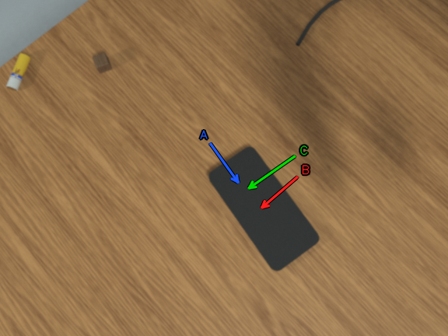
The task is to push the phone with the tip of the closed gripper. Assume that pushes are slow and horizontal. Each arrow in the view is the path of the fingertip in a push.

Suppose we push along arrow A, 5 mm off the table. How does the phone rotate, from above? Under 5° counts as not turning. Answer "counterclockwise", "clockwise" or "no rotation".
no rotation
